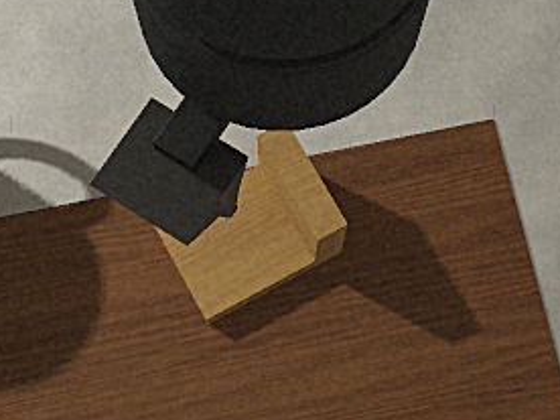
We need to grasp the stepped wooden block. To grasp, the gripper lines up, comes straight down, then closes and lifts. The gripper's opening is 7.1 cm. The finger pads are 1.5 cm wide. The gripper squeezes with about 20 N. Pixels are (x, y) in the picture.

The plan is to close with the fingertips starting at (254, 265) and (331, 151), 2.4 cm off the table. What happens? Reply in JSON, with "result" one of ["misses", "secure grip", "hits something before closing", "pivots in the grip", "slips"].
{"result": "secure grip"}
